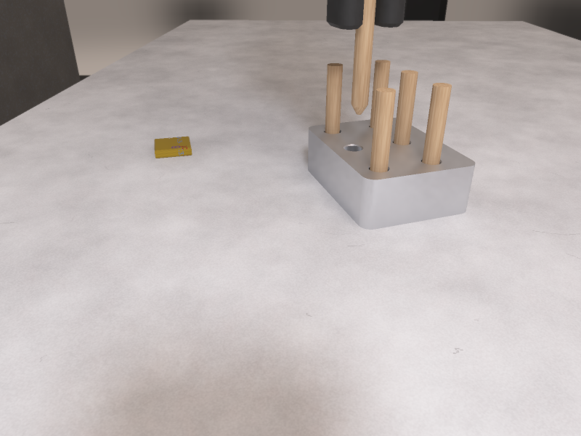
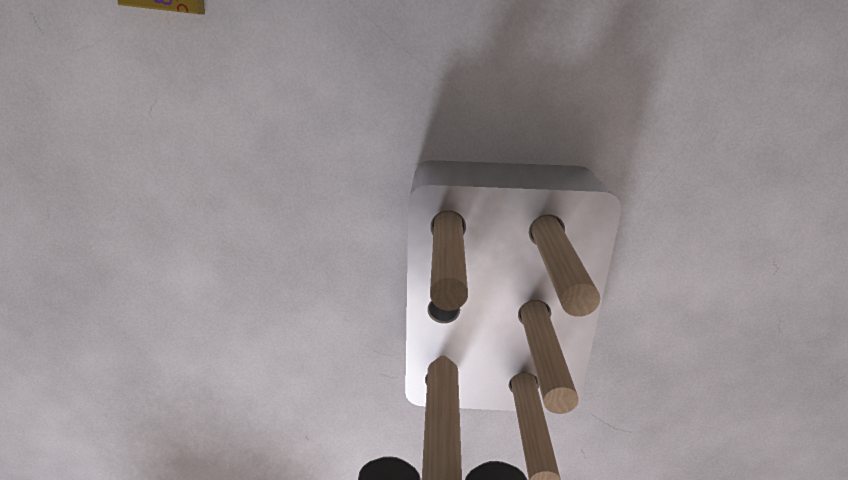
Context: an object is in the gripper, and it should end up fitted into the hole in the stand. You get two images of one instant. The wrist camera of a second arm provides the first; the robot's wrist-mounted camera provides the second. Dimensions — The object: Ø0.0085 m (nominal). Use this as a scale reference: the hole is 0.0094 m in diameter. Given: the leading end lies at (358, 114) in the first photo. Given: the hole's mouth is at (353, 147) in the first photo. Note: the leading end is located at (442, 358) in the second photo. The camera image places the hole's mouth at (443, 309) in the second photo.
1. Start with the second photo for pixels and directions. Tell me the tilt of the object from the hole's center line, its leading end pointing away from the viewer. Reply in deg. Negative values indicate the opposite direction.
0
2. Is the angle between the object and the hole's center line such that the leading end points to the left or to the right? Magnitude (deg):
0 degrees
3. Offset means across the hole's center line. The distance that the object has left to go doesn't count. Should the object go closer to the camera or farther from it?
Closer
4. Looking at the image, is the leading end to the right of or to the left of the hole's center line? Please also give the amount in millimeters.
left, 0.1 mm
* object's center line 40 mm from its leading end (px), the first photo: (364, 29)
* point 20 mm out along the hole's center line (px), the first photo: (355, 110)
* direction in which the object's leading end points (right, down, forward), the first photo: [0.00, 0.88, 0.48]
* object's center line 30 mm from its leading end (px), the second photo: (442, 446)
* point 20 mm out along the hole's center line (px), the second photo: (443, 349)
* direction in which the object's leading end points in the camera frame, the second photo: [0.04, -0.41, 0.91]
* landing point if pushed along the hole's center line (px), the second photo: (443, 319)
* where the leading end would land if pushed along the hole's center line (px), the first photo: (356, 150)
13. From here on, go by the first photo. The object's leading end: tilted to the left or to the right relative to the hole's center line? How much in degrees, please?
0 degrees
